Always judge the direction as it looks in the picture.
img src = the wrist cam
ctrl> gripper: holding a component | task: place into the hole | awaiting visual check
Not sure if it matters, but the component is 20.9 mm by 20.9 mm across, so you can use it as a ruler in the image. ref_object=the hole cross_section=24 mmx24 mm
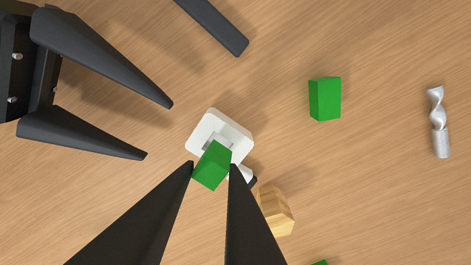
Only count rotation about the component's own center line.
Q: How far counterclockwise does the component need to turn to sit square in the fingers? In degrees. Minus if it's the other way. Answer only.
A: 30
